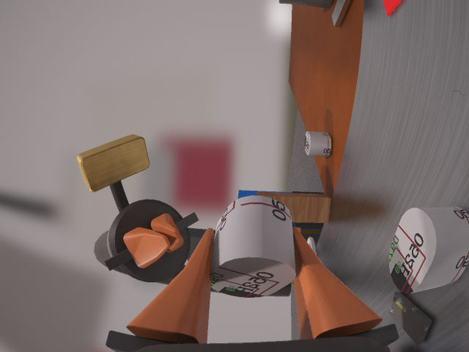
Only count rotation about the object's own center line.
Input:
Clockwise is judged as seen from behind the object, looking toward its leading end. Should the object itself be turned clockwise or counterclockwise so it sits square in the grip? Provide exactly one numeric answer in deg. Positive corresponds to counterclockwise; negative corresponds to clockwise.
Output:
26
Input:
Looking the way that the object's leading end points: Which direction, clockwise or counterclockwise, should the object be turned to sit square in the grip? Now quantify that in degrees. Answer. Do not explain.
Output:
26° counterclockwise
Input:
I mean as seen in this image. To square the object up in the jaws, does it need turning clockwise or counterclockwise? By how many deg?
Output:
26° counterclockwise
